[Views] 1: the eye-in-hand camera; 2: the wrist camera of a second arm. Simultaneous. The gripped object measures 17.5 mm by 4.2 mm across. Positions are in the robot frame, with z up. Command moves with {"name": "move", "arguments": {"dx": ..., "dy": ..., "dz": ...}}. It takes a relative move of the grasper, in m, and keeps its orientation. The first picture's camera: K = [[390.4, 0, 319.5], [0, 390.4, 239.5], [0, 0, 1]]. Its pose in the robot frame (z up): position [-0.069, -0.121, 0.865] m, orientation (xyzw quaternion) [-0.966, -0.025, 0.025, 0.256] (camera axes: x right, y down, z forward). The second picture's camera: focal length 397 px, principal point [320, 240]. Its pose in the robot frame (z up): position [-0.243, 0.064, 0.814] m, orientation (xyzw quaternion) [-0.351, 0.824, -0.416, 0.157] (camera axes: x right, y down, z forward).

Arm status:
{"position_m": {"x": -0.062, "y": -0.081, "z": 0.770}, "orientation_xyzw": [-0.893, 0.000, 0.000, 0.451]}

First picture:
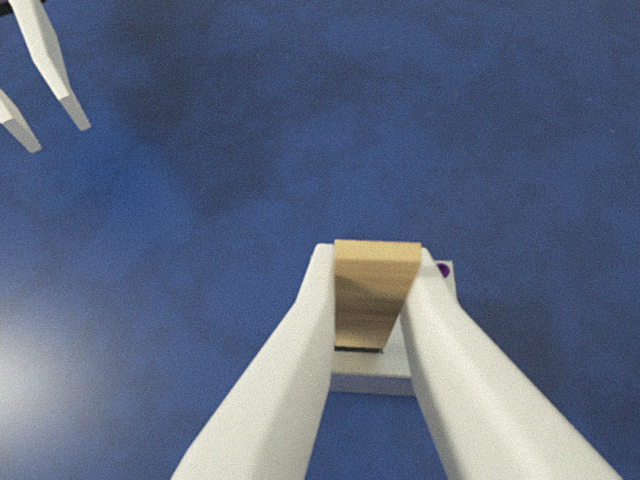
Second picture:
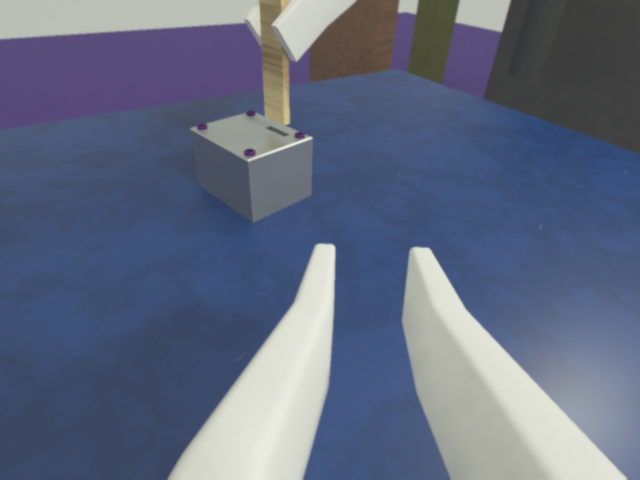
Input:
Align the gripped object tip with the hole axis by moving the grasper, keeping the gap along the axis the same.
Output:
{"name": "move", "arguments": {"dx": 0.000, "dy": 0.000, "dz": 0.000}}

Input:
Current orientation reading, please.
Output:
[-0.893, 0.000, 0.000, 0.451]

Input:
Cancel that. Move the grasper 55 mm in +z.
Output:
{"name": "move", "arguments": {"dx": 0.000, "dy": 0.000, "dz": 0.055}}
